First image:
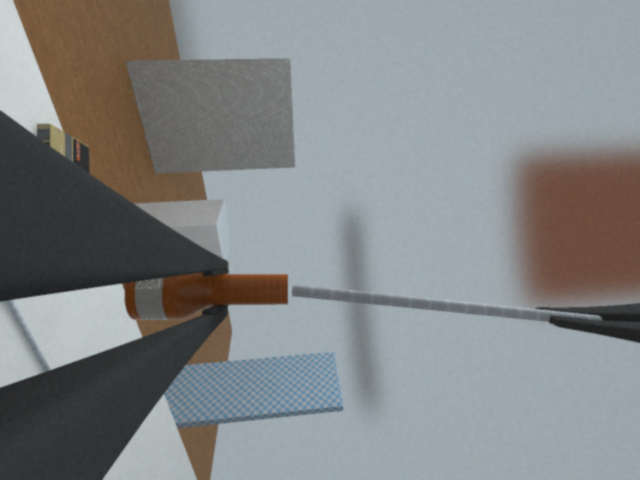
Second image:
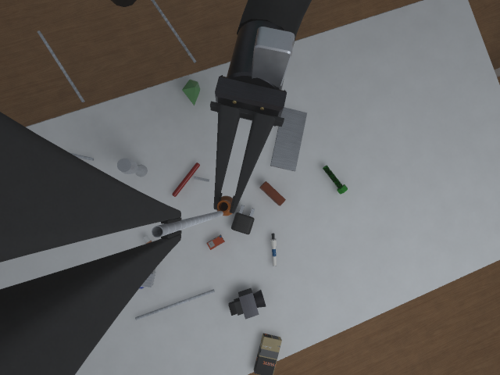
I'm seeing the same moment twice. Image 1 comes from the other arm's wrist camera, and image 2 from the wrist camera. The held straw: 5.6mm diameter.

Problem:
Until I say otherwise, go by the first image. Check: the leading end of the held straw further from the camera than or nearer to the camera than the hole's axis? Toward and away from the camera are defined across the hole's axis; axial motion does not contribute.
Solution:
Further

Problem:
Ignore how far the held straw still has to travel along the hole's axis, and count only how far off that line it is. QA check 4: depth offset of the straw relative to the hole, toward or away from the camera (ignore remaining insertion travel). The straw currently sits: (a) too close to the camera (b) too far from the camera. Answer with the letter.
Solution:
b

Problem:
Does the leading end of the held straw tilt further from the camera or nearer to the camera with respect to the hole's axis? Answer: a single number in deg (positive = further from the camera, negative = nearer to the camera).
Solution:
-2

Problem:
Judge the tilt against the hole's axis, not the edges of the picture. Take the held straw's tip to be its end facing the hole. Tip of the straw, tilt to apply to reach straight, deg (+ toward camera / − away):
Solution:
-2°

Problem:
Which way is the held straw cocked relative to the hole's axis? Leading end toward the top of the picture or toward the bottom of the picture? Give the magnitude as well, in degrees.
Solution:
Up, 6°
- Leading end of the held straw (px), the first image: (292, 290)
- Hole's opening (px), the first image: (288, 289)
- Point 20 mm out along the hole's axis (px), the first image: (332, 289)
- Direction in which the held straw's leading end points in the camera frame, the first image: [-0.99, -0.12, -0.11]
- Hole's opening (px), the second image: (223, 206)
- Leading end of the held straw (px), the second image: (220, 213)
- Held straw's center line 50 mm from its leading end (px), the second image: (209, 216)
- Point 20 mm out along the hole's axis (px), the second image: (222, 207)
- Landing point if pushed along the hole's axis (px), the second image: (220, 213)
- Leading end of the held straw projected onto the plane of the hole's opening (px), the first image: (288, 290)
